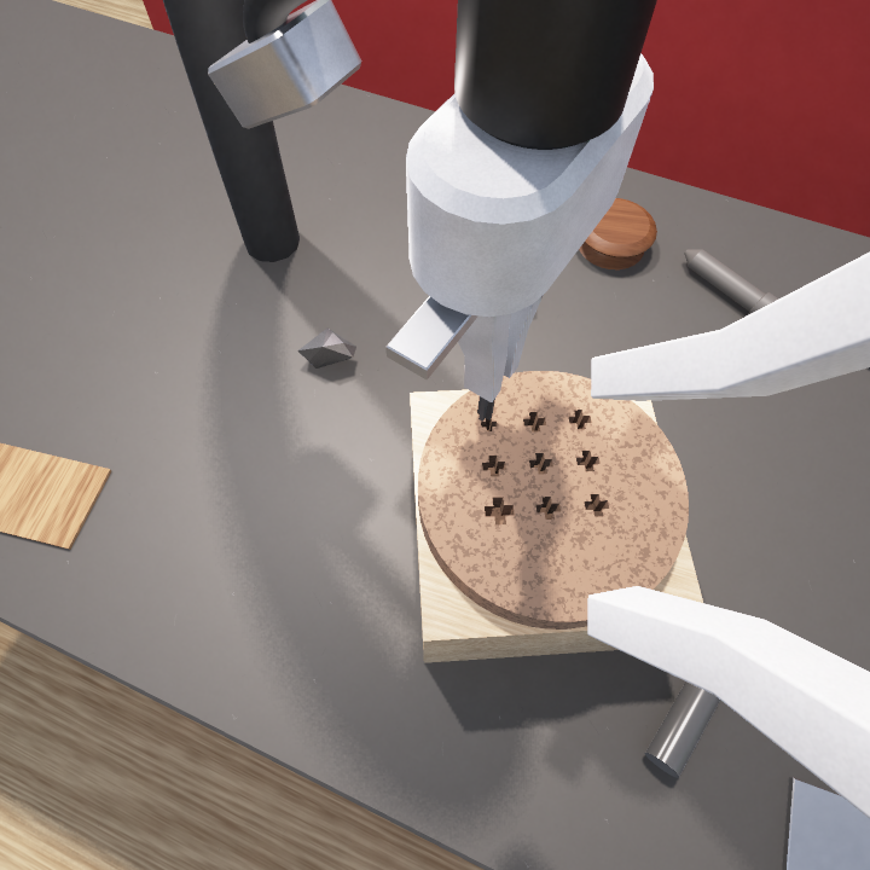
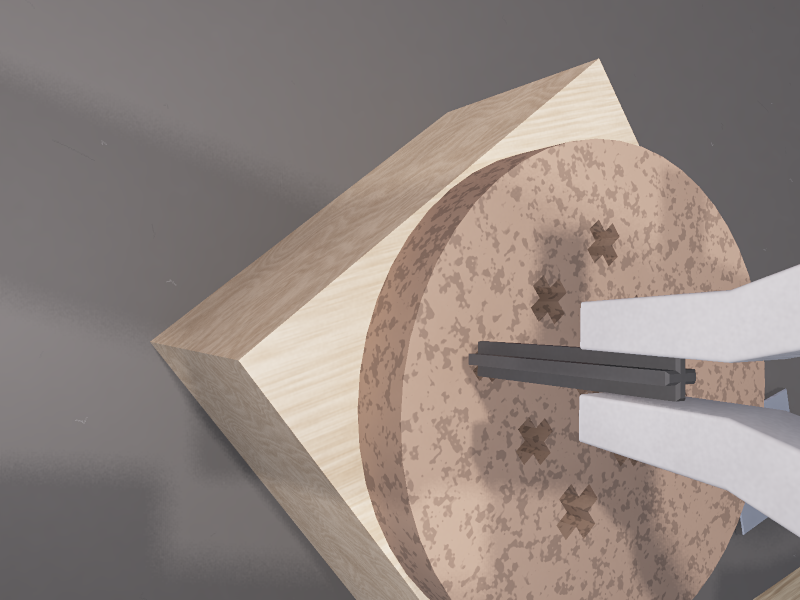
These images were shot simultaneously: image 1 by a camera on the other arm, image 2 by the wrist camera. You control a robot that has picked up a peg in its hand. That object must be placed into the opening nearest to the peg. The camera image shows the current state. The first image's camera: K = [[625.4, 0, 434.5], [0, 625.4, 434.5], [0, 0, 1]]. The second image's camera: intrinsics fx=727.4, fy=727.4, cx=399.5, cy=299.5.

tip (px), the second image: (480, 358)
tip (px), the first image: (484, 415)
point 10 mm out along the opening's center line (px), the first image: (490, 414)
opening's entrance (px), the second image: (487, 363)
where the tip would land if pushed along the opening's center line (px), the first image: (484, 418)
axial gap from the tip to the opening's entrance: 2 mm
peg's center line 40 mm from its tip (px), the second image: (634, 373)

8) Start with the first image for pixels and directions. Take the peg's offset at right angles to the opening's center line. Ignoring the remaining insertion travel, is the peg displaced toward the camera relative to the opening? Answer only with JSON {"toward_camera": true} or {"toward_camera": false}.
{"toward_camera": false}

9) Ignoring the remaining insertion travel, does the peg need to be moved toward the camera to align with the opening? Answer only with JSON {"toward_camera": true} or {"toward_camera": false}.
{"toward_camera": true}
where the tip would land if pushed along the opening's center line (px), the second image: (473, 357)
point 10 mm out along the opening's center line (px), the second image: (519, 367)
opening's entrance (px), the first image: (489, 424)
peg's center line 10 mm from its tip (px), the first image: (486, 405)
